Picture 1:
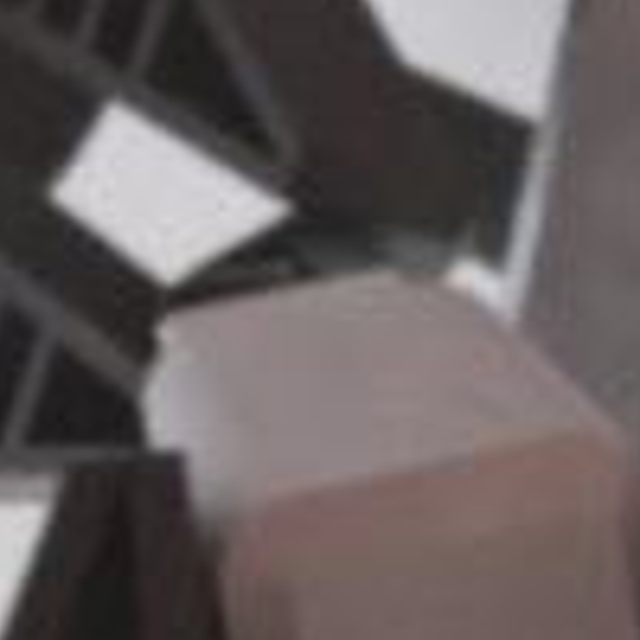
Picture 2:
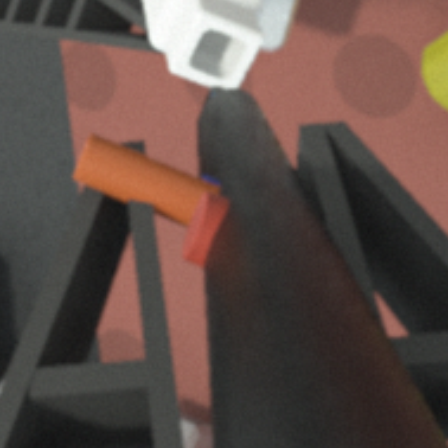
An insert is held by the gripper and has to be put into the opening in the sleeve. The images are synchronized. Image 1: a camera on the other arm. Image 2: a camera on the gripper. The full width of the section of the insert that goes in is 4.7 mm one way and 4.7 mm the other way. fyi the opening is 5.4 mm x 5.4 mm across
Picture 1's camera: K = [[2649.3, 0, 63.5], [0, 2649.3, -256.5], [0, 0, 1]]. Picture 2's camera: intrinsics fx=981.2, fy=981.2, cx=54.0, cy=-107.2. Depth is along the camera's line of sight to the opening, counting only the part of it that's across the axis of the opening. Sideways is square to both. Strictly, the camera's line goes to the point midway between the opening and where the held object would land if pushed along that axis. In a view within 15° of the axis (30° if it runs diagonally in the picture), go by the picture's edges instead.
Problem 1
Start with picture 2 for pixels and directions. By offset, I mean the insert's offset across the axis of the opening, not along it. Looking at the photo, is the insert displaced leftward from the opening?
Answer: Yes

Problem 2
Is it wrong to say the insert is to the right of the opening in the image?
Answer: Yes

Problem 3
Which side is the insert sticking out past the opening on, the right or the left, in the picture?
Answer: left

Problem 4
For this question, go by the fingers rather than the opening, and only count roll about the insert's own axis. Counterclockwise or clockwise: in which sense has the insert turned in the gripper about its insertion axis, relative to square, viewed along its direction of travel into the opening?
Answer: Clockwise

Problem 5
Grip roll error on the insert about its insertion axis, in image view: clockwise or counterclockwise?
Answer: clockwise

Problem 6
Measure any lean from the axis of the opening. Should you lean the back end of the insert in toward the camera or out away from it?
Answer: away

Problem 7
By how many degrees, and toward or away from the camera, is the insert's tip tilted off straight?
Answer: 20 degrees, away from the camera.

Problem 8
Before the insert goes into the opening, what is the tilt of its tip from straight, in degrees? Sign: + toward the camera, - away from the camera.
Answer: -20°
